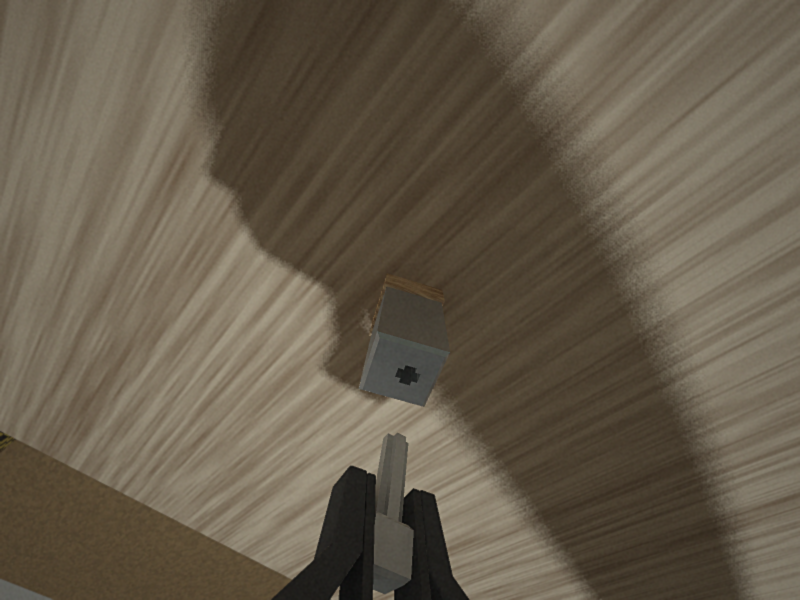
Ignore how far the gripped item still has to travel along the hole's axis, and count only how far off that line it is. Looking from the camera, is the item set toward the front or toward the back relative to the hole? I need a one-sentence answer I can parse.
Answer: It is set toward the back.

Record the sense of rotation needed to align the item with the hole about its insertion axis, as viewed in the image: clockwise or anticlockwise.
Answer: anticlockwise

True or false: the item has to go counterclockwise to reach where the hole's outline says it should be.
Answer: True.

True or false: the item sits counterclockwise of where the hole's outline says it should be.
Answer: False.

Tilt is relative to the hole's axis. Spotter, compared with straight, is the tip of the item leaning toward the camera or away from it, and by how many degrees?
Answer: Toward the camera, 3°

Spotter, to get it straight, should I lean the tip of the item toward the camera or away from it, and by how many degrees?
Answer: Away from the camera, 3°

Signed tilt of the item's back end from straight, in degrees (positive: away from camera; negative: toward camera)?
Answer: +3°

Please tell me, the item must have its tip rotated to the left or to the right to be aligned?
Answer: To the left.

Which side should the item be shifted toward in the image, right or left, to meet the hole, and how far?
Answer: Right, 2.8 mm
